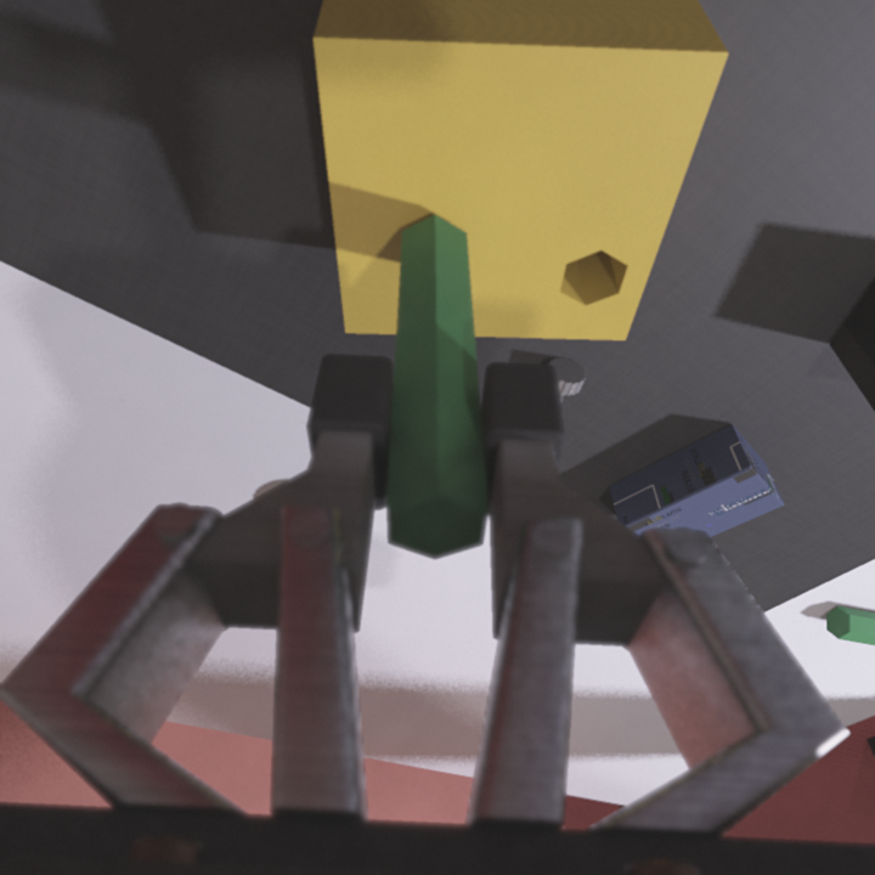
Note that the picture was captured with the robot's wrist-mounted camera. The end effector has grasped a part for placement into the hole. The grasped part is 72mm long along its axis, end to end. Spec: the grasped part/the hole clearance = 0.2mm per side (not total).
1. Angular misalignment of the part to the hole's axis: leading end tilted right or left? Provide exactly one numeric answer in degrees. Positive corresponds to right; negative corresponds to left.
-2

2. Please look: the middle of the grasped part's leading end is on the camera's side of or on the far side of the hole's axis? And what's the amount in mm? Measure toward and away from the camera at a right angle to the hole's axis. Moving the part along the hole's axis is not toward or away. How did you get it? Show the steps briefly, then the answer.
Leading end at [434, 247], hole at [593, 279]
Gap along the axis ≈ 2.6 mm
Pushed straight in, it lands at [434, 239]
Its miss has a component of 61.5 px towards the camera
Scale that way ≈ 3.75 px/mm
Offset = 61.5 / 3.75 = 16.4 mm
Answer: Camera's side, 16.4 mm

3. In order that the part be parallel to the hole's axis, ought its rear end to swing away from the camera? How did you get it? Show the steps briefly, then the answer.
Leading end at [434, 247]
50 mm back along its center line: [435, 416]
If it were straight, that would be at [431, 440]
The difference has a component of 22.3 px towards the camera
At about 3.98 px/mm, that's 22.3 / 3.98 = 5.6 mm
Its rear end leans asin(5.6 / 50) = 6° that way, so its leading end points away from the camera
Answer: Yes

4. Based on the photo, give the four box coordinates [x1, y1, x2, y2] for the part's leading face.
[404, 217, 463, 274]
